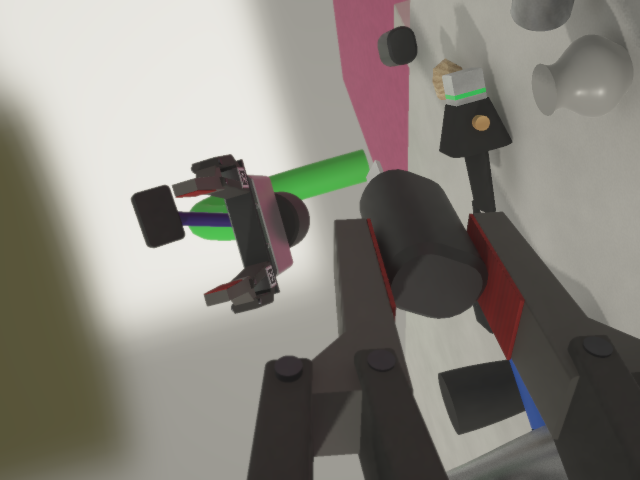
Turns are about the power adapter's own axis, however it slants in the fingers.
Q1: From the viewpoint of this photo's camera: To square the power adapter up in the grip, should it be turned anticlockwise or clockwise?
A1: Anticlockwise
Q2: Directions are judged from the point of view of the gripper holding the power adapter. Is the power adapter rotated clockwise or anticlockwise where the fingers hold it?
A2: Clockwise
